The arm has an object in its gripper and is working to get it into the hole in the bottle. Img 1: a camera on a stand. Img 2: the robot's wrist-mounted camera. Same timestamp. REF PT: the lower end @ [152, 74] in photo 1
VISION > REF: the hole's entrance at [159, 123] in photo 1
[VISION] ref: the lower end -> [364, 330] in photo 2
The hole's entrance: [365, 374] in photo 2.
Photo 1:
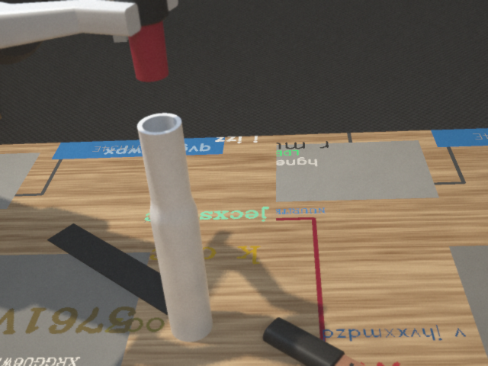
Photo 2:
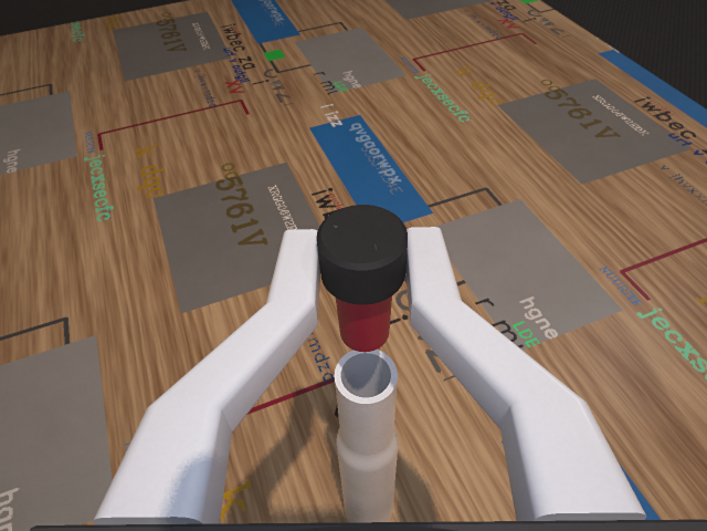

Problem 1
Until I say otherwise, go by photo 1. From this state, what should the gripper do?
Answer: It's lined up and straight, so push it straight in.
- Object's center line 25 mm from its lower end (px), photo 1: [142, 12]
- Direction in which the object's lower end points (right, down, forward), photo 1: [0.06, 0.83, 0.56]
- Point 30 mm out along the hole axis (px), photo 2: [364, 313]
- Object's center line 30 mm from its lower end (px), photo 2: [362, 252]
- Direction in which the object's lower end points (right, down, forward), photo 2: [0.03, 0.66, 0.75]
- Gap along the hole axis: 22 mm
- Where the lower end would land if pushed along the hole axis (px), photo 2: [365, 373]
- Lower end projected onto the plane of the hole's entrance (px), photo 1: [160, 123]
